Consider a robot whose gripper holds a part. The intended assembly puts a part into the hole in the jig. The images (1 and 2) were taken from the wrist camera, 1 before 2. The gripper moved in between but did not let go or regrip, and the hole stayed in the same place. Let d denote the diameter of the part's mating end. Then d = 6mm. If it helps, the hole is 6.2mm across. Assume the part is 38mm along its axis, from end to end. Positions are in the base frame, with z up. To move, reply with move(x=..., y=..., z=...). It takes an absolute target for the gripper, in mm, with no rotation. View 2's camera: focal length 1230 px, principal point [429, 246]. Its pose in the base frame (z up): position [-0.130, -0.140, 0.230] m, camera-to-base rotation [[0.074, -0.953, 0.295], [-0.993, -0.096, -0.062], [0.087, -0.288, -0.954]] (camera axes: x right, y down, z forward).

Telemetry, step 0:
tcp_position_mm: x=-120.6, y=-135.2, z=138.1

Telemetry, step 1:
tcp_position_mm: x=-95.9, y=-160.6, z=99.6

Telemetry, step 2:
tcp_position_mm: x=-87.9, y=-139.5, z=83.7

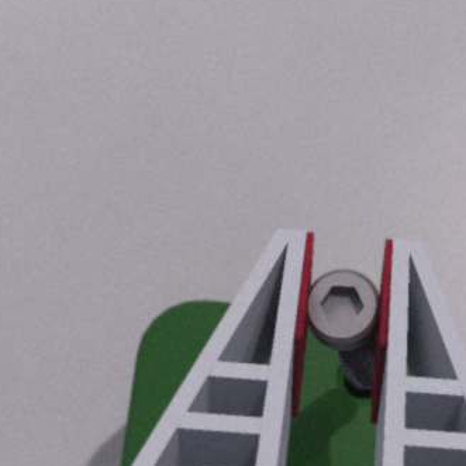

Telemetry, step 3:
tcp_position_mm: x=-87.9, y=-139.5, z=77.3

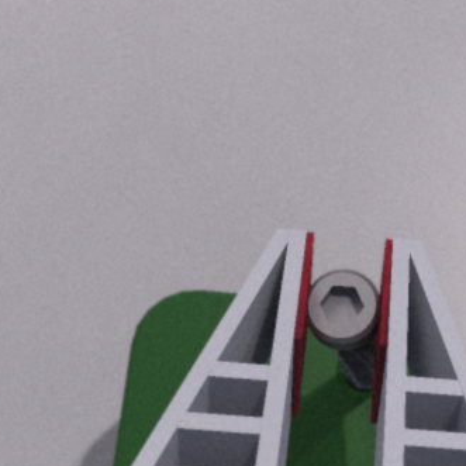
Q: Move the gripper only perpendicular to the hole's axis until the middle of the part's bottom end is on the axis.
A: move(x=-87.2, y=-139.5, z=77.3)
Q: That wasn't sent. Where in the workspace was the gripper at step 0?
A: x=-120.6, y=-135.2, z=138.1
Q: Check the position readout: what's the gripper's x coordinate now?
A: -87.9
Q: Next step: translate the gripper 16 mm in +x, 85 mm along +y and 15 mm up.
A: move(x=-71.9, y=-54.5, z=92.3)
